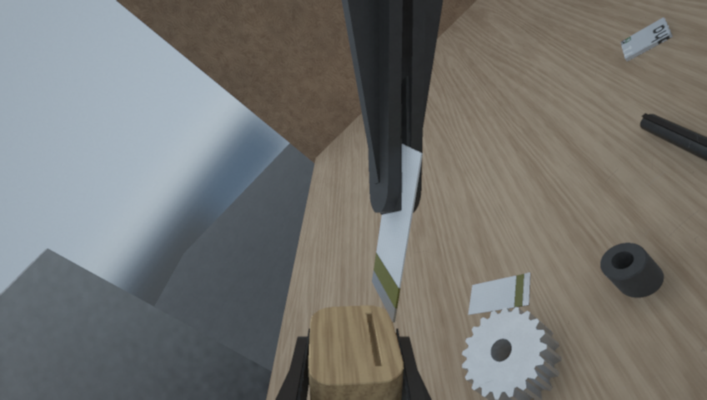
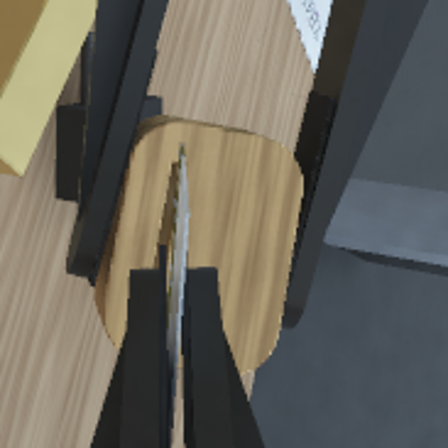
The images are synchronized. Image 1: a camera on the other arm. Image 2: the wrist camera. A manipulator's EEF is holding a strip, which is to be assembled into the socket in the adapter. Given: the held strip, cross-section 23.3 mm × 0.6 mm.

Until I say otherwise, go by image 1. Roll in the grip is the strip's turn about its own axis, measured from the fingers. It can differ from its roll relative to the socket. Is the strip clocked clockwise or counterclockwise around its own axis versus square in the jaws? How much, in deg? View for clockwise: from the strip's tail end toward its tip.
clockwise, 6°
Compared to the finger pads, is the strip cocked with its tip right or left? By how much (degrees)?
0°
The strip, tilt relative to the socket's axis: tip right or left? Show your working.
Tip at (382, 300)
30 mm back along its center line: (397, 200)
If it were straight, that would be at (385, 203)
The difference has a component of 12.5 px right
At about 3.77 px/mm, that's 12.5 / 3.77 = 3.3 mm
Its tail end leans asin(3.3 / 30) = 6° that way, so its tip points left
=> left
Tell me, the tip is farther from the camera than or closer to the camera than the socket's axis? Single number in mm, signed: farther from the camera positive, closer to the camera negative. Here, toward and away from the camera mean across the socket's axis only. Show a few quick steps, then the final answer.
Image 1: tip at (382, 300), socket at (373, 336)
Image 2: tip at (175, 228), socket at (163, 246)
Let g be the gap along the axis, d the offset away from image 1's camera, and s the offset to the right in image 1
s ≈ 2.3 mm
In image 1 it looks 10.1 mm out along the axis: 0.78 g + 0.63 d - 0.01 s = 10.1
In image 2 it looks 2.8 mm across the axis (right is positive): -0.86 d - 0.51 s = 2.8
Solving: g = 16.7 mm, d = -4.6 mm
=> -4.6
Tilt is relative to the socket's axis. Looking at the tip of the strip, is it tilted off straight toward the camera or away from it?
Toward
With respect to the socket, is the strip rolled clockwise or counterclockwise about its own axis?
counterclockwise
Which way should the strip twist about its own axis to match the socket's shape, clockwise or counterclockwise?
clockwise
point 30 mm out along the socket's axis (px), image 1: (375, 251)
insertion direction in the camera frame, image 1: [0.00, 0.93, 0.36]
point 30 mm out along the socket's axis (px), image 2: (196, 286)
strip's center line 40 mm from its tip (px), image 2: (178, 315)
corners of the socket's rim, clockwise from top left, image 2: (172, 162), (184, 164), (154, 331), (141, 329)
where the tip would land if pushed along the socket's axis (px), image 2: (158, 211)
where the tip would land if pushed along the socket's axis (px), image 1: (380, 347)
